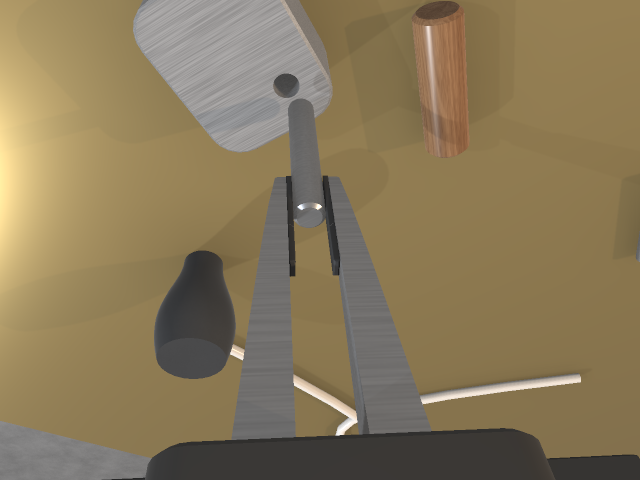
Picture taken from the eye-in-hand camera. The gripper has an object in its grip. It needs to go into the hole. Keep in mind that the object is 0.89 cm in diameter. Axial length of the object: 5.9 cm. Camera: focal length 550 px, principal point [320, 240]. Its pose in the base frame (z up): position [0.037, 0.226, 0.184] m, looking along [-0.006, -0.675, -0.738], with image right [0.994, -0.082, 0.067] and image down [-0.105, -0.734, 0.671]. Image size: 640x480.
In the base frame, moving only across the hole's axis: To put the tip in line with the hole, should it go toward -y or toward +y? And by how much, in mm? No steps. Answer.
5.9 mm +y
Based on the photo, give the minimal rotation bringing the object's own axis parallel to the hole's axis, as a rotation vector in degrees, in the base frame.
[0, 0, 0]
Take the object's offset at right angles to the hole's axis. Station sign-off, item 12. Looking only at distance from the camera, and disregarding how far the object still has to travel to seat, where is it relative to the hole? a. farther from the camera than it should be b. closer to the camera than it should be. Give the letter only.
a
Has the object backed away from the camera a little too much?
Yes
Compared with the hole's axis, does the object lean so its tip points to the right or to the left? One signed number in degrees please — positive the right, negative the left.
0
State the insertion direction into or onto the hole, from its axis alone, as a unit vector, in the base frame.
[0.00, 0.00, -1.00]
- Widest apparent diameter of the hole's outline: 27 px
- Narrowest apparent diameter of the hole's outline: 24 px
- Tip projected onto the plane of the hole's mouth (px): [300, 100]
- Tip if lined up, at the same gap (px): [286, 94]
